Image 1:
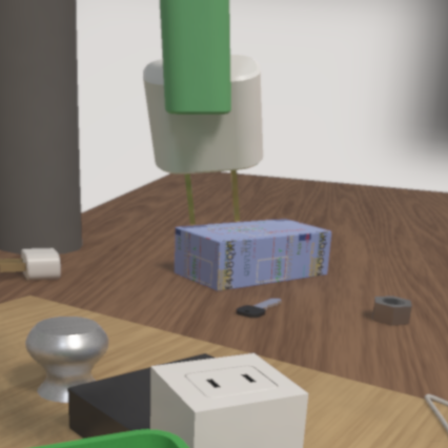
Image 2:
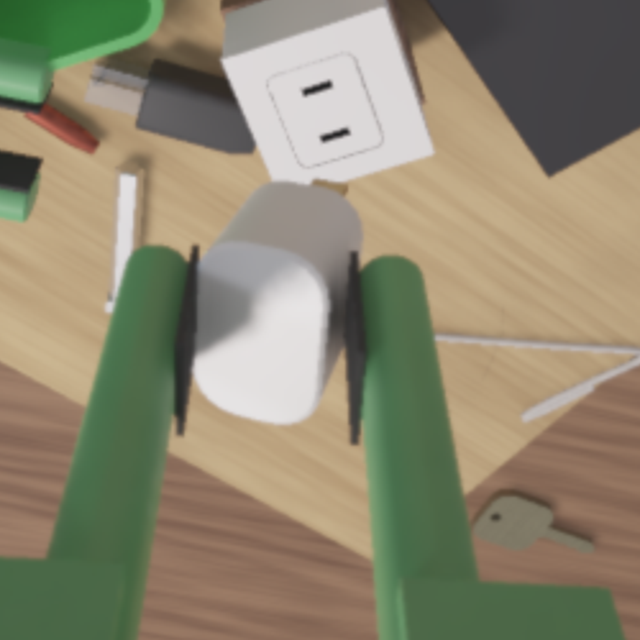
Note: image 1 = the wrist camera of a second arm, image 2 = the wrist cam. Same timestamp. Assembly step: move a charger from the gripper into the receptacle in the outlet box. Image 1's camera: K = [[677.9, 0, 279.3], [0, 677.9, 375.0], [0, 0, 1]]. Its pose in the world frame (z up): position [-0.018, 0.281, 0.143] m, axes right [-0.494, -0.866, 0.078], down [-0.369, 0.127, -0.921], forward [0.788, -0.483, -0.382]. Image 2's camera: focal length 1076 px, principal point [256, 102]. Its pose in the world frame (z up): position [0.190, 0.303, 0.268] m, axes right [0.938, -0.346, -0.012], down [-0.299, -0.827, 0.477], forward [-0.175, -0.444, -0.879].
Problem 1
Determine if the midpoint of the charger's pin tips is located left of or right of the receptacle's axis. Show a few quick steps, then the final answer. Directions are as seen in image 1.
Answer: Leading end at [214, 218], receptacle at [231, 380]
Gap along the axis ≈ 52.0 mm
Pushed straight in, it lands at [207, 383]
Its miss has a component of 23.2 px left
Scale that way ≈ 3.12 px/mm
Offset = 23.2 / 3.12 = 7.4 mm
Answer: left

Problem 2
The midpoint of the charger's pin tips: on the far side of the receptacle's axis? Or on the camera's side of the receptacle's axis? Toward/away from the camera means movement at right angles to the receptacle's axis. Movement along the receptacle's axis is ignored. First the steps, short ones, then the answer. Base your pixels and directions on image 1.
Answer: Image 1: leading end at [214, 218], receptacle at [231, 380]
Image 2: leading end at [328, 215], receptacle at [326, 112]
Let g be the gap along the axis, d the offset away from image 1's camera, and s the offset to the right in image 1
s ≈ -7.4 mm
In image 1 it looks 46.6 mm out along the axis: 0.92 g + 0.39 d + 0.01 s = 46.6
In image 2 it looks -1.3 mm across the axis (right is positive): 0.98 d - 0.21 s = -1.3
Solving: g = 52.0 mm, d = -2.9 mm
Answer: camera's side

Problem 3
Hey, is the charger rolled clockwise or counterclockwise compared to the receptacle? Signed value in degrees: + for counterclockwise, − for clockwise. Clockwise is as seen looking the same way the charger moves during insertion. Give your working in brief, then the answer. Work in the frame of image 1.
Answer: Across its leading end, its midline runs from [190, 220] to [239, 216]
Matched to the receptacle, that would run from [192, 224] to [236, 212]
So it's rolled about 22° clockwise
Answer: -22

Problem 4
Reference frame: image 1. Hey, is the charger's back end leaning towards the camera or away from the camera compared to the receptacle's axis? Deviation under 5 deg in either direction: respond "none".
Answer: towards

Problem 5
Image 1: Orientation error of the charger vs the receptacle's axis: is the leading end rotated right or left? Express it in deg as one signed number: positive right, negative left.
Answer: +6

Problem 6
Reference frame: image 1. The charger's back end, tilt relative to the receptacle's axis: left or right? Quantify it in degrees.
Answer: left, 6 deg

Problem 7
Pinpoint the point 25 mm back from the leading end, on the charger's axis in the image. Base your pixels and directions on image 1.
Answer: [207, 133]

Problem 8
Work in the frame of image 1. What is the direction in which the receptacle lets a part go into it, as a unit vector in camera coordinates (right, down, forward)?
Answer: [-0.08, 0.92, 0.38]

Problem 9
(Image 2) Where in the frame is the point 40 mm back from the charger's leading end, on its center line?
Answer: [260, 331]

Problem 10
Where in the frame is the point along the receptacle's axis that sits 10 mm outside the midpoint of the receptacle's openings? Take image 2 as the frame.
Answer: [328, 134]

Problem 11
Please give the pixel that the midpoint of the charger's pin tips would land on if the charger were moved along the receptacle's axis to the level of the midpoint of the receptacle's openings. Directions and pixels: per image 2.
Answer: [317, 81]
